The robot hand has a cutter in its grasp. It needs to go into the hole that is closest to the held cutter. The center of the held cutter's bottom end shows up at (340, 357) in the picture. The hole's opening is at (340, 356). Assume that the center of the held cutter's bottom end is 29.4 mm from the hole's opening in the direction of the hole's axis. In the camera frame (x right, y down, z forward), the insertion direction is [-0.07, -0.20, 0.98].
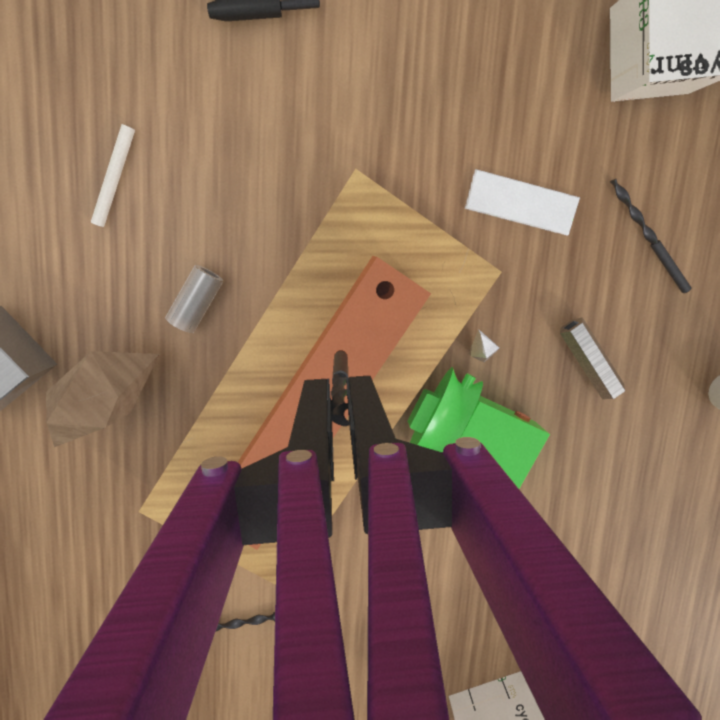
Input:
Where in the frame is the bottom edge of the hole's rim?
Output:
(340, 363)
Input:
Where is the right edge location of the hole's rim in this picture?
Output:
(347, 356)
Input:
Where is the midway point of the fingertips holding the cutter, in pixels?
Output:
(339, 398)
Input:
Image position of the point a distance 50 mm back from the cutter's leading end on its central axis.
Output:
(340, 394)
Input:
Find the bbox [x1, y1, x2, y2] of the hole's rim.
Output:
[334, 350, 347, 363]
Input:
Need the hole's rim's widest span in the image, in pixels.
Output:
13 px
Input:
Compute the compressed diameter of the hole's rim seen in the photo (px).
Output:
13 px
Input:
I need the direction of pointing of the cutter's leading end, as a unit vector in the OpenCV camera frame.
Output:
[-0.04, -0.20, 0.98]
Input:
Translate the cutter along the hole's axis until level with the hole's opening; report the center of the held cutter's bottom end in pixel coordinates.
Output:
(339, 343)
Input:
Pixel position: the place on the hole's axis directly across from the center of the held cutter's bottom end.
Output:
(342, 372)
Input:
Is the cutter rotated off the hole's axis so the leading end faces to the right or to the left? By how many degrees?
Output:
Right, 1.3°
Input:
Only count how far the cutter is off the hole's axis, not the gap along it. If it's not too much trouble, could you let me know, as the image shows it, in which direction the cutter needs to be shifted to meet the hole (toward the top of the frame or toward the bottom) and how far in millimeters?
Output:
Toward the bottom of the frame, 6.0 mm
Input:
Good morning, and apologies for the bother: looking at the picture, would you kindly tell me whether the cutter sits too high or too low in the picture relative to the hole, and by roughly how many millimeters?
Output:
Too high, by 6.0 mm
